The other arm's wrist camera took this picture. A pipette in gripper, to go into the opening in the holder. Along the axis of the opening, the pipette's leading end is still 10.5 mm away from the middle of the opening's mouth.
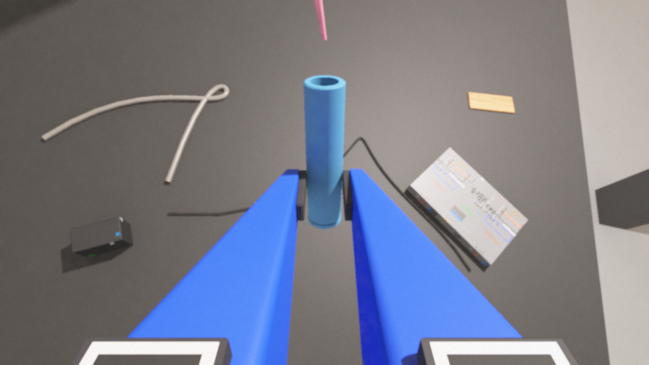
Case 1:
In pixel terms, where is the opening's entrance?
(324, 81)
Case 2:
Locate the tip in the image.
(324, 39)
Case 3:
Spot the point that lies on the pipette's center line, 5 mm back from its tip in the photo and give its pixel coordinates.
(321, 18)
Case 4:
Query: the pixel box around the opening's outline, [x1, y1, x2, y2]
[309, 77, 339, 86]
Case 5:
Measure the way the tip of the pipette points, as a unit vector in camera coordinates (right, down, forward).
[0.17, 0.87, 0.47]
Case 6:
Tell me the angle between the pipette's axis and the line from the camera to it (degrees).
84
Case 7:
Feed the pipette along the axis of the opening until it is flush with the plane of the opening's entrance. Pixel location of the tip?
(324, 80)
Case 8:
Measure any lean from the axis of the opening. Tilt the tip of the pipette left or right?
Left
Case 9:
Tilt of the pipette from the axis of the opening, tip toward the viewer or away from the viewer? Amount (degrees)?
5° toward
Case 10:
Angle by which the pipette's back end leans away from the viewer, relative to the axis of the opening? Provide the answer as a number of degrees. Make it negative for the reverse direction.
5
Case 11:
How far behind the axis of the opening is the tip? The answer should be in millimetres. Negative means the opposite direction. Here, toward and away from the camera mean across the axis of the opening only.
0
